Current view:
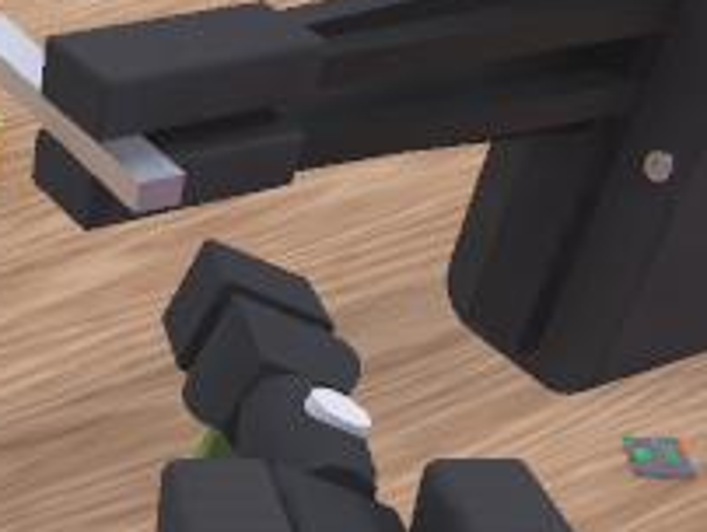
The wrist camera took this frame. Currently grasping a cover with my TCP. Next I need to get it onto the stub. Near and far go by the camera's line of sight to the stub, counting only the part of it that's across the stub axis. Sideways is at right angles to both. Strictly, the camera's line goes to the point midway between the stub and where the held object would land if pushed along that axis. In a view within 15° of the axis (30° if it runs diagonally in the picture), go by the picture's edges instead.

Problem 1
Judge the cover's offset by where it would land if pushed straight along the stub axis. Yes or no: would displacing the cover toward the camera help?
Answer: No
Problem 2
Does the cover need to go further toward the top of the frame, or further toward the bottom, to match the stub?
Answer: Further toward the top
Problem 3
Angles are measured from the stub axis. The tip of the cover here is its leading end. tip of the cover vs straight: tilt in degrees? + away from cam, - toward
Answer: +24.6°
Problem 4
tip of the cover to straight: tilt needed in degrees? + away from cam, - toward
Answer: -24.6°
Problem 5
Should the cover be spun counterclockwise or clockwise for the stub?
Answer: Counterclockwise
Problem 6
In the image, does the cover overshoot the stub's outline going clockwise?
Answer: Yes.
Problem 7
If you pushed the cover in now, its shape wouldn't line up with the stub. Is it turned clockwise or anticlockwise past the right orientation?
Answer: It's turned clockwise past it.
